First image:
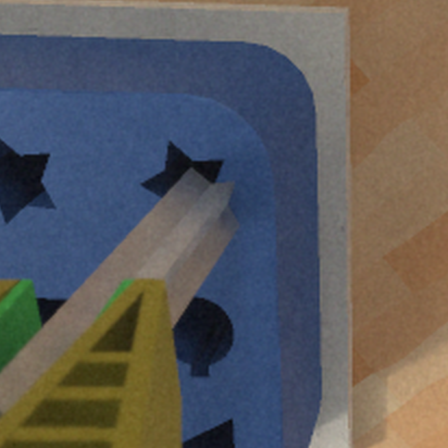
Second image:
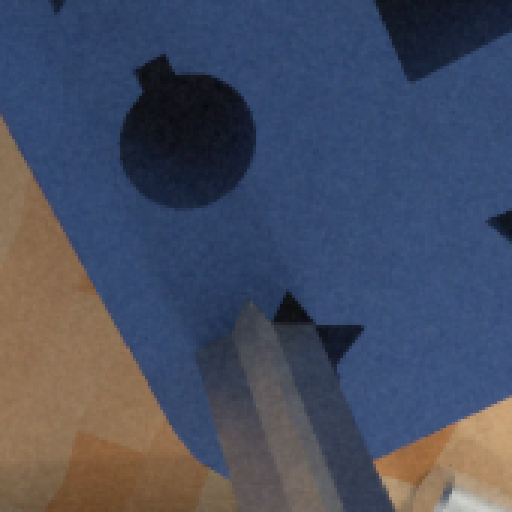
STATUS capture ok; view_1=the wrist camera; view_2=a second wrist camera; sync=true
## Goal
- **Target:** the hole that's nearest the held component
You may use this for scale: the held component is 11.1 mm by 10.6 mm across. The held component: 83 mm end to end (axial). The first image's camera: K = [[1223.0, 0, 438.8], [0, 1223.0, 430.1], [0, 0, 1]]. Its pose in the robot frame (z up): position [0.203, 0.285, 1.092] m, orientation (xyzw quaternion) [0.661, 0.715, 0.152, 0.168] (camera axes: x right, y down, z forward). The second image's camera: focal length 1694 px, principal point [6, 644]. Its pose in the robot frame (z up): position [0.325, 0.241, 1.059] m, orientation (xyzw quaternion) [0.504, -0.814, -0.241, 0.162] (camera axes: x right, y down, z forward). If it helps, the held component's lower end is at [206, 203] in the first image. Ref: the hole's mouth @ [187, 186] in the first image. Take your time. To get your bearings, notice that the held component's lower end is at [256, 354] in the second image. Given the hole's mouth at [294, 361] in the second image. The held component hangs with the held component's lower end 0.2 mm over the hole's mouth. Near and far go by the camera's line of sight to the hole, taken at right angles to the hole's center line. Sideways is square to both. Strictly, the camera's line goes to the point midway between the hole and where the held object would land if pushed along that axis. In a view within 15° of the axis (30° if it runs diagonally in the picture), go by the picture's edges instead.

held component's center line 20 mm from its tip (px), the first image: [175, 243]
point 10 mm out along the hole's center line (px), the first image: [171, 204]
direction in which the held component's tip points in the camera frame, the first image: [0.04, -0.44, 0.90]
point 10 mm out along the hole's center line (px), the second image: [313, 408]
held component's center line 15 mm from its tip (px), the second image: [282, 427]
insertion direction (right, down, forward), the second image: [-0.02, -0.55, 0.83]
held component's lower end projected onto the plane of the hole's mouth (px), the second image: [255, 353]
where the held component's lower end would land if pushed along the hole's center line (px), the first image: [207, 203]
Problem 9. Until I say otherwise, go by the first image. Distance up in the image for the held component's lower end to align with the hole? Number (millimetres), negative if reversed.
3
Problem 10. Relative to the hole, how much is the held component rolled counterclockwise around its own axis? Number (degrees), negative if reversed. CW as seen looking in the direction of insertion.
2
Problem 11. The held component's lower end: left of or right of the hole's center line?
right
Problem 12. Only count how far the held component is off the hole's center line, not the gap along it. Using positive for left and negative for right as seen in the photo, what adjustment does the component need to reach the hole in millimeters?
+3 mm
